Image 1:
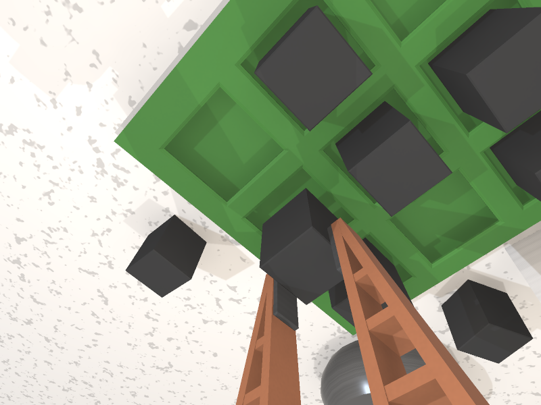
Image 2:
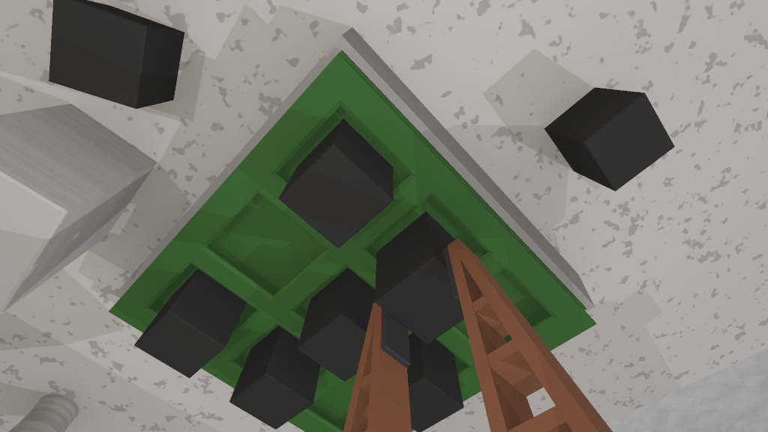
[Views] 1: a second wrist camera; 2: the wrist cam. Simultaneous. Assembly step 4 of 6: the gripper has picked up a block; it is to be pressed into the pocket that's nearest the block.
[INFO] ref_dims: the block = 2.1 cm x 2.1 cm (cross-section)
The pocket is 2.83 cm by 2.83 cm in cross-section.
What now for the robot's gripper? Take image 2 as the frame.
It's lined up and straight, so push it straight in.
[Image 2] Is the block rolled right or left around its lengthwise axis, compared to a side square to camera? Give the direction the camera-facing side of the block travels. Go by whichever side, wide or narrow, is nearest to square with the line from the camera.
left
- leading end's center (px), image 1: [303, 224]
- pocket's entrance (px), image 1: [299, 219]
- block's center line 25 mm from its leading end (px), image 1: [309, 267]
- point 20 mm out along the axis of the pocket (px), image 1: [303, 252]
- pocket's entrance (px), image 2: [426, 252]
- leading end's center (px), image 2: [423, 252]
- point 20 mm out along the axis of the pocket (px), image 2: [432, 290]
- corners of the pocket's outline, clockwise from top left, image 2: [365, 251], [430, 196], [488, 253], [423, 300]
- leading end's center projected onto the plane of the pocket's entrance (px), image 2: [422, 249]
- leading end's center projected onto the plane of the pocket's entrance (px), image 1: [303, 222]
